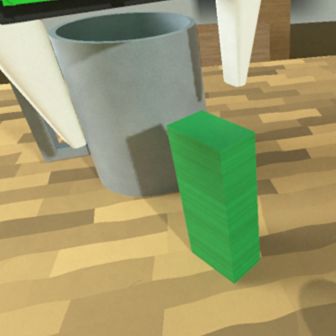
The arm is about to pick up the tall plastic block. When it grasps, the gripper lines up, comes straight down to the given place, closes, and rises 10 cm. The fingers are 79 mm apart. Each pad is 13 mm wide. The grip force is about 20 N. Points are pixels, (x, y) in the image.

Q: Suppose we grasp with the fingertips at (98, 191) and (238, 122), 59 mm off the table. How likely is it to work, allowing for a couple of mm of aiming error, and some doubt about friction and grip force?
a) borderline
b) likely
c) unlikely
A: a
